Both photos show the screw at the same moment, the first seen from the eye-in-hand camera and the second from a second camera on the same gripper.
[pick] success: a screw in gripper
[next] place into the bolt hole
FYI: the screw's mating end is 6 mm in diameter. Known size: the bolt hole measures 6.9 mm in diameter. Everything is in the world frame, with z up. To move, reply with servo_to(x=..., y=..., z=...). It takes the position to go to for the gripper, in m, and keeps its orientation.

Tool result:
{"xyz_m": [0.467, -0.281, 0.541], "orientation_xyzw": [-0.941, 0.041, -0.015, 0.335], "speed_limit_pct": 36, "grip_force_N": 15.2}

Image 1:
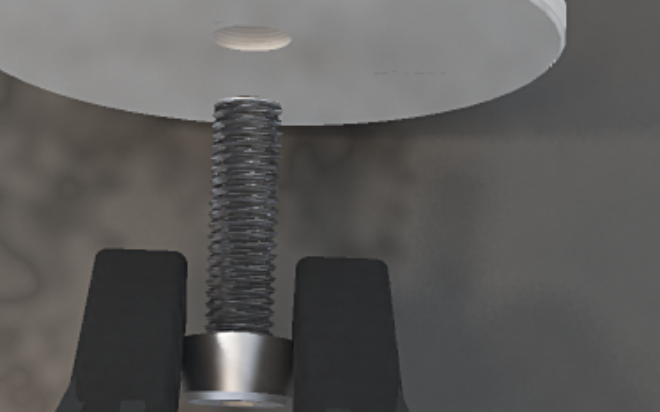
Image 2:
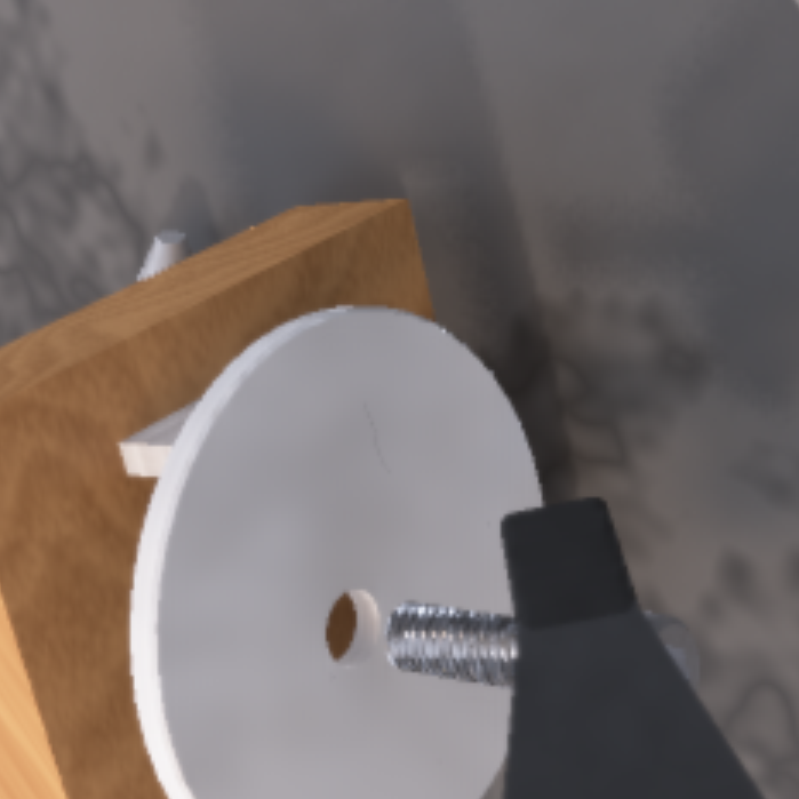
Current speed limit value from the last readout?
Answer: 36%
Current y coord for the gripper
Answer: -0.281 m
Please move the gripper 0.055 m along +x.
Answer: servo_to(x=0.522, y=-0.281, z=0.541)
